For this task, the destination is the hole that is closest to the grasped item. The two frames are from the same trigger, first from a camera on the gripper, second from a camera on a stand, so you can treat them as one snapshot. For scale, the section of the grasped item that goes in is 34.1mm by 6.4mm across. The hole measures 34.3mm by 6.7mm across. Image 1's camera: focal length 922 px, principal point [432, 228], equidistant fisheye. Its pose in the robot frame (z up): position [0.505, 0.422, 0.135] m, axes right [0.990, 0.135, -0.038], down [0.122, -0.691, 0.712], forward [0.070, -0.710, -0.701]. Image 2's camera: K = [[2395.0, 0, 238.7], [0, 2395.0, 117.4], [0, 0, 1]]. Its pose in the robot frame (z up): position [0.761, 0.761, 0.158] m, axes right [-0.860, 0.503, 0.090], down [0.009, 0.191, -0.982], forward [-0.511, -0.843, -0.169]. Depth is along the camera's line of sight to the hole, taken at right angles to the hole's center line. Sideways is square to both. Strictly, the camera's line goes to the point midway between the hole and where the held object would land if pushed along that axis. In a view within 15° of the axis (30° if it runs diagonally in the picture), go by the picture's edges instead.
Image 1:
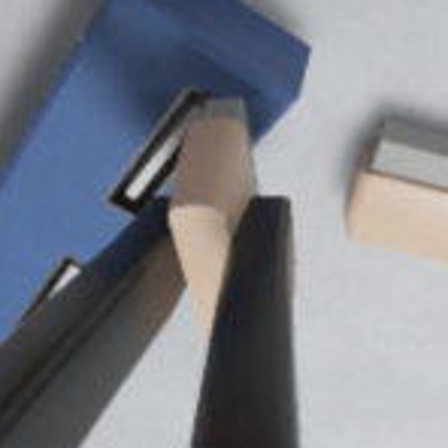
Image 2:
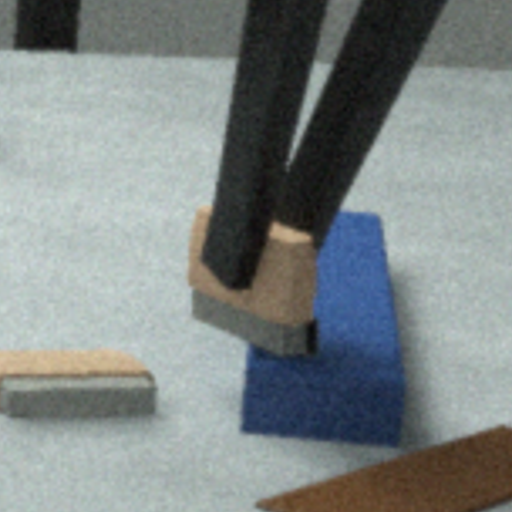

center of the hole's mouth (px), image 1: [161, 157]
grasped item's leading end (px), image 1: [238, 174]
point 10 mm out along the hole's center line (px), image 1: [147, 196]
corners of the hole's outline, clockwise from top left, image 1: [191, 88], [225, 108], [136, 217], [106, 200]
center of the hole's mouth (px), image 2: [301, 335]
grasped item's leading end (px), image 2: [245, 335]
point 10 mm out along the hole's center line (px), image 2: [305, 293]
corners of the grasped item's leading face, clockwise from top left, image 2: [189, 317], [211, 313], [303, 353], [281, 357]
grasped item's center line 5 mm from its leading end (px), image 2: [247, 314]
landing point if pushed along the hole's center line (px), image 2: [245, 337]
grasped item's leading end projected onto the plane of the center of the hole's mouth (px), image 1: [239, 172]
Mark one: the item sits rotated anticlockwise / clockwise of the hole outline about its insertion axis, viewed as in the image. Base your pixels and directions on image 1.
anticlockwise
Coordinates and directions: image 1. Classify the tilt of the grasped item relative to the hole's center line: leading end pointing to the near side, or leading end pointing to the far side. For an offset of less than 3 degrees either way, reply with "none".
none
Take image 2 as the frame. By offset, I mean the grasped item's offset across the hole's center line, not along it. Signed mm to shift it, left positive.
-12.8 mm
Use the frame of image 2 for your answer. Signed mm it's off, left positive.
12.8 mm
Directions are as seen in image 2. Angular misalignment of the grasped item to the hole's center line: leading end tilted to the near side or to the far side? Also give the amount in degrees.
2 degrees to the far side
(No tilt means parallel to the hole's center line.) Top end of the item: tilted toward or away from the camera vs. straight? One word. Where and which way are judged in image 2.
toward
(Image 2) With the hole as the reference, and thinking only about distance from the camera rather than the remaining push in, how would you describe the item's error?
Closer to the camera than the target
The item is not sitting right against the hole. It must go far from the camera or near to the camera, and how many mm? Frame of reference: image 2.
Far from the camera, by 6.4 mm.
